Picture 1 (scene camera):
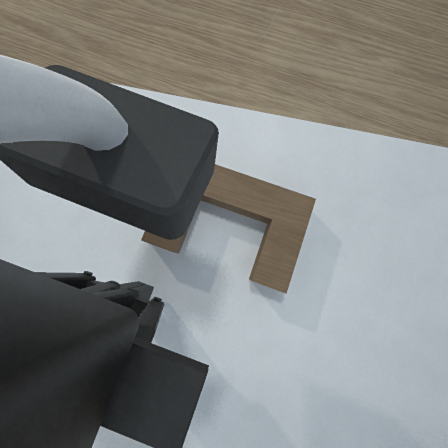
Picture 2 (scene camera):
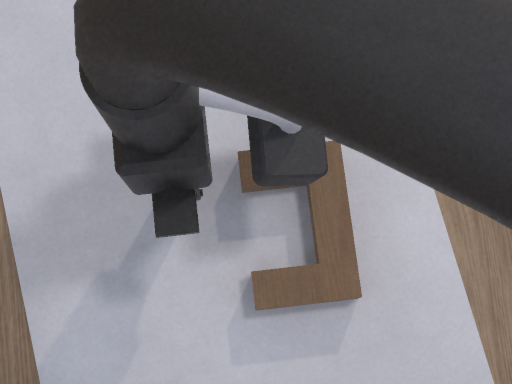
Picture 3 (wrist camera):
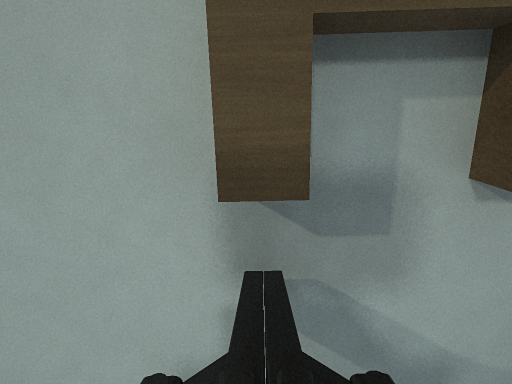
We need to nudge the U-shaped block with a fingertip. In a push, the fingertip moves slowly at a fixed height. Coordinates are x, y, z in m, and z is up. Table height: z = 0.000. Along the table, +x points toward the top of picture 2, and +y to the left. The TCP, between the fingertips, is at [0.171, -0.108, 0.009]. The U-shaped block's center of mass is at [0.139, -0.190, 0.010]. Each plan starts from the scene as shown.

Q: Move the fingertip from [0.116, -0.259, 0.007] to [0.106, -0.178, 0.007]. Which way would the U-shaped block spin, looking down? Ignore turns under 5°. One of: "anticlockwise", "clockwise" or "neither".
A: clockwise

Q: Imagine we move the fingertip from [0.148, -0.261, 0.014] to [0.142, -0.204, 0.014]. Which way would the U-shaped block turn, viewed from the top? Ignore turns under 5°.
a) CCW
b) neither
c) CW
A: b

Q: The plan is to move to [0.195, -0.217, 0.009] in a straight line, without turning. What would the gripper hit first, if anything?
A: The U-shaped block

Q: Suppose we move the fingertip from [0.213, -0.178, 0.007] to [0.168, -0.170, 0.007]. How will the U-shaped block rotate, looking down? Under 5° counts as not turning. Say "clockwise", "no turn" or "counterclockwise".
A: counterclockwise

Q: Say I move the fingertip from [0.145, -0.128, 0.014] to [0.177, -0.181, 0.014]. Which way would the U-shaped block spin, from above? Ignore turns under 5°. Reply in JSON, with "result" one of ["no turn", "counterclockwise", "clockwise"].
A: {"result": "clockwise"}

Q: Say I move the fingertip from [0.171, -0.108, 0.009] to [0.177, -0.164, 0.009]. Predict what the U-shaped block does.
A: It slides, and turns clockwise by about 15° (seen from above).

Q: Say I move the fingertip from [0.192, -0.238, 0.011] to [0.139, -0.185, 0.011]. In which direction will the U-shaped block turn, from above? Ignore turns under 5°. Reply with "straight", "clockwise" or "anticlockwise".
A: anticlockwise

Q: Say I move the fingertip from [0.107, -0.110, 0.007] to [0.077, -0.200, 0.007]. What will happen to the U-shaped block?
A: It slides, and turns counterclockwise by about 35° (seen from above).

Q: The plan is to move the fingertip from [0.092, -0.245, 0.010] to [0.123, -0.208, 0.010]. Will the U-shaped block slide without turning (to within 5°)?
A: No.

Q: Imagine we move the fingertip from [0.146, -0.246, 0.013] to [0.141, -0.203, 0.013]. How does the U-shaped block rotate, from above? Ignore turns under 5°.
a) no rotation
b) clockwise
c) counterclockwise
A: a

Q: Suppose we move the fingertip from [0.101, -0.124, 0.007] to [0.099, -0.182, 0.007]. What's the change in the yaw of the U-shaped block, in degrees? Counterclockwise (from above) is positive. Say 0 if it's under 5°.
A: 25

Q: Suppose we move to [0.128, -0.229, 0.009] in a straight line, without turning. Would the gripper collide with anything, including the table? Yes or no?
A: Yes

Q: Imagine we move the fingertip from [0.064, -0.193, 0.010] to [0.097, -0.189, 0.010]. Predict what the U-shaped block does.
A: It slides along with almost no turn.

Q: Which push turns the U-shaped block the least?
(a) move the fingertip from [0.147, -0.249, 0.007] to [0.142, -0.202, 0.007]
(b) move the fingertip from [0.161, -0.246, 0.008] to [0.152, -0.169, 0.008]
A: (a)

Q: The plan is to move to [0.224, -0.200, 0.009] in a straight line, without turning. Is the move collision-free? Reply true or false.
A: false

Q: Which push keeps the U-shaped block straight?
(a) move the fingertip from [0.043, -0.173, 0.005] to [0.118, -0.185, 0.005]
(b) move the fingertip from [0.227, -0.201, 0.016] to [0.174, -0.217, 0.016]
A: (a)

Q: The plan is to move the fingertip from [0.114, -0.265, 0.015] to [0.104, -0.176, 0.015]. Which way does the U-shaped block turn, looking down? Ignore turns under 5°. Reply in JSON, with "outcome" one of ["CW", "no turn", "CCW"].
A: {"outcome": "CW"}
